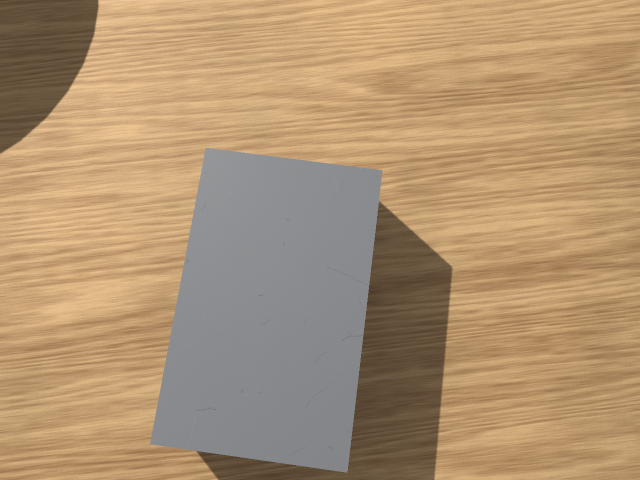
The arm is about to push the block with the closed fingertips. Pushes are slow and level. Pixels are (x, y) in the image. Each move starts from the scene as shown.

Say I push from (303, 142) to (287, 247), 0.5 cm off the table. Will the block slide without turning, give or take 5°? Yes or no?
Yes

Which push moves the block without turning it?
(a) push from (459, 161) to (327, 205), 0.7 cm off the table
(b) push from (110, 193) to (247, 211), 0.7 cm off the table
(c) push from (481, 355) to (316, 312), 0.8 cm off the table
(c)

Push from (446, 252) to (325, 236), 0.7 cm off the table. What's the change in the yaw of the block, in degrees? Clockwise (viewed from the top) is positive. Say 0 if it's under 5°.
-21

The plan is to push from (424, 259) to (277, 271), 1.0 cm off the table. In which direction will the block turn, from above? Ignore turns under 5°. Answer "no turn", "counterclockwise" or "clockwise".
counterclockwise

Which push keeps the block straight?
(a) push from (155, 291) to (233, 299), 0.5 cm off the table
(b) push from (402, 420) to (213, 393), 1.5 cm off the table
(a)

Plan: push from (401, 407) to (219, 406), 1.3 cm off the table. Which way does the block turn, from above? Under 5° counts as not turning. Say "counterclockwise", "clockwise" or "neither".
clockwise

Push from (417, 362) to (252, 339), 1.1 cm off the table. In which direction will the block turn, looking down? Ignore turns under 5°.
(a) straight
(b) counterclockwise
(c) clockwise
c
